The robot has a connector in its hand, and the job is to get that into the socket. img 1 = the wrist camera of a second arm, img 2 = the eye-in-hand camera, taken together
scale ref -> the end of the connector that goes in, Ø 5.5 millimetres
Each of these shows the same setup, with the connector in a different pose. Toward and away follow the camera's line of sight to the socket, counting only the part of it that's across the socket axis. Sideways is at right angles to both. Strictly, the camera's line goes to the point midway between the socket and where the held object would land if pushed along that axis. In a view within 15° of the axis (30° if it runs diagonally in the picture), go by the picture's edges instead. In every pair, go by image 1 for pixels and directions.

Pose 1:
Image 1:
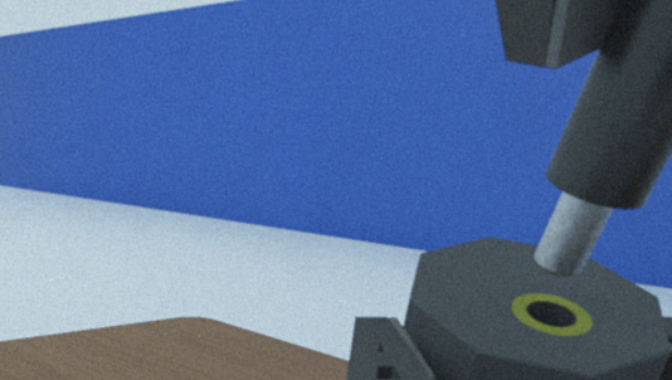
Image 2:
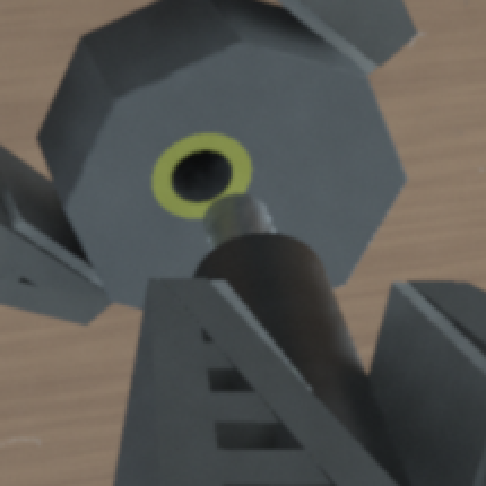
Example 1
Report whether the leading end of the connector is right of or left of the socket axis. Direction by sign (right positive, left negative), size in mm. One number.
-1.2

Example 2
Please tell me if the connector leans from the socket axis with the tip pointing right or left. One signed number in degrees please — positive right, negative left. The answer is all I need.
-6

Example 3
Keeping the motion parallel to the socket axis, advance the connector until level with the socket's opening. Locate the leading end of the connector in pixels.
(543, 305)

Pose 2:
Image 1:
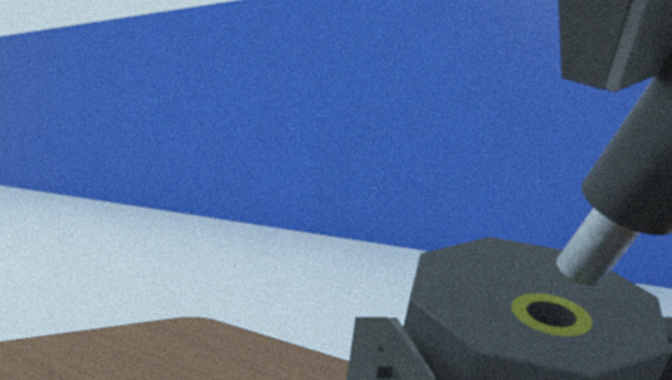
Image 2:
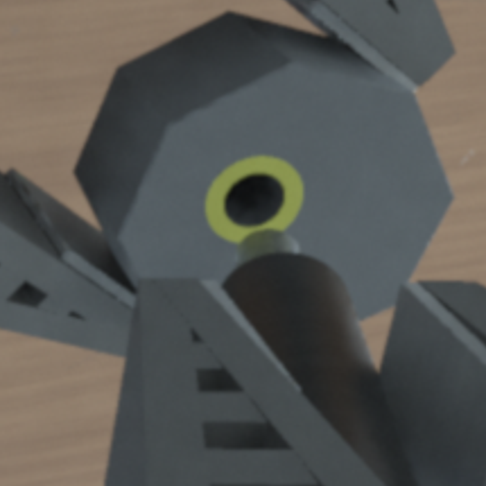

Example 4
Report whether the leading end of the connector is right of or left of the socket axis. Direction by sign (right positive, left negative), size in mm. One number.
1.2

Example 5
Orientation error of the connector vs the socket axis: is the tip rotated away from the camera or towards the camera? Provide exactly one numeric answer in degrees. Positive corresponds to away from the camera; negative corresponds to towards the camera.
5

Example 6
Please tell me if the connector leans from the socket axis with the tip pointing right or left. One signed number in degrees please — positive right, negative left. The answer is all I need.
-14

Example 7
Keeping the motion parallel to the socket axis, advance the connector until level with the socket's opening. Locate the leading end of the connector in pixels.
(565, 305)
